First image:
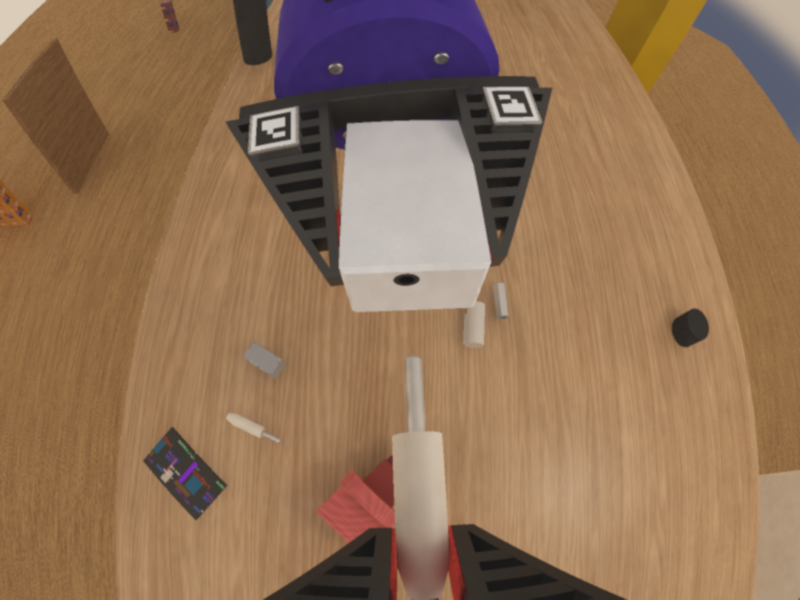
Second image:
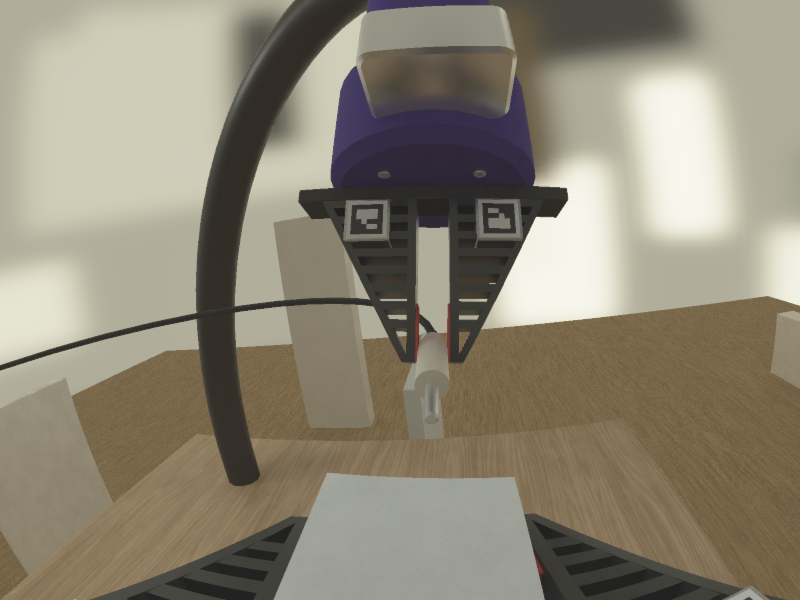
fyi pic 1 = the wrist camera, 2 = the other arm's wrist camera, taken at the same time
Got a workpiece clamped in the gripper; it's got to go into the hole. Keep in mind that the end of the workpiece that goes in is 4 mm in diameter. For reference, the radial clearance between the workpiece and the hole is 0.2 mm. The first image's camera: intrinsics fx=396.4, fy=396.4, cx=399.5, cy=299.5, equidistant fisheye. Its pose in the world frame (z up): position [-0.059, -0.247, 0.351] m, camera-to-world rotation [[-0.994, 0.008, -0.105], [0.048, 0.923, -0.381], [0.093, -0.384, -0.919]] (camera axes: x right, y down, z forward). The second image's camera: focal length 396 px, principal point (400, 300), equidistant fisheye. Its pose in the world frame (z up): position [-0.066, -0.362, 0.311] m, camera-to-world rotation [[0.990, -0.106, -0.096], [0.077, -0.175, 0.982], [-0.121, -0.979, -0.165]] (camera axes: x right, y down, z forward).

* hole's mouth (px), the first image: (406, 279)
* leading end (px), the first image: (412, 358)
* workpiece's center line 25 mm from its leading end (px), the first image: (418, 468)
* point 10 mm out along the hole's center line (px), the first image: (408, 314)
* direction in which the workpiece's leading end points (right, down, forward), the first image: [-0.04, -0.87, 0.49]
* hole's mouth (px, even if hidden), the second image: (430, 495)
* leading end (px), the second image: (431, 419)
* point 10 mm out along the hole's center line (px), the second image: (431, 468)
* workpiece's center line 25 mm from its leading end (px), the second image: (432, 374)
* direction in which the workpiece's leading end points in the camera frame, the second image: [-0.08, 0.30, -0.95]
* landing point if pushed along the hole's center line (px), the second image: (429, 472)
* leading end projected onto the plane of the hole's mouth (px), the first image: (408, 268)
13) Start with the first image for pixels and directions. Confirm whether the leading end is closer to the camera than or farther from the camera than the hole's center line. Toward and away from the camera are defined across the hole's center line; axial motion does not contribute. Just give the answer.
closer
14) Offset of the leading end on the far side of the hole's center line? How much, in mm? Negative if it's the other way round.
-6.4
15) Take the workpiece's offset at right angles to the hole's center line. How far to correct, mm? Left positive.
0.6 mm
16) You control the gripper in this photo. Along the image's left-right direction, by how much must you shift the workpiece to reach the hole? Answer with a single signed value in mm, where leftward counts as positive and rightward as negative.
+0.6 mm
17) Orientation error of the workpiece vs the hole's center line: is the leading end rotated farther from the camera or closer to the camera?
farther
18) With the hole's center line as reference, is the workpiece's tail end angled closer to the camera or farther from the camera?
closer
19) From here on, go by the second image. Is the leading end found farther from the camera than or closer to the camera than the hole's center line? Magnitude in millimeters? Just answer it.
6.4 mm closer
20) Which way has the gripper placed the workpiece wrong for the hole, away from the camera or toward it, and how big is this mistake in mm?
Toward the camera, 6.4 mm.
